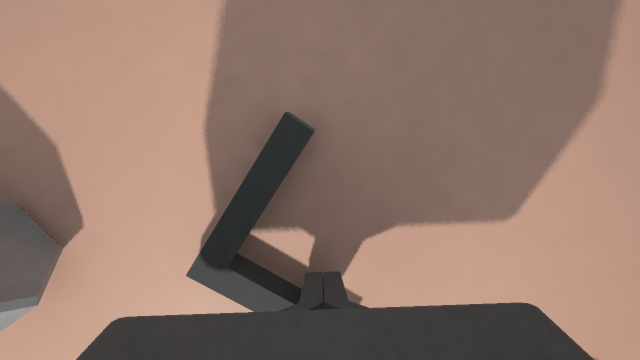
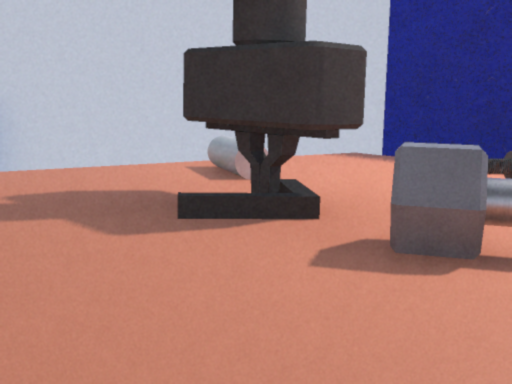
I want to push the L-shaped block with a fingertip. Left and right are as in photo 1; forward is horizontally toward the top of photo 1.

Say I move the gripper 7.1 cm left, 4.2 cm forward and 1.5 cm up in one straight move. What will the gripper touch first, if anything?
The L-shaped block

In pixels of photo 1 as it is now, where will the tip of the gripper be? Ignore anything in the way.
(154, 215)

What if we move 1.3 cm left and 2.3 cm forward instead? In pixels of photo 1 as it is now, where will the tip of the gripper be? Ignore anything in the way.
(297, 240)
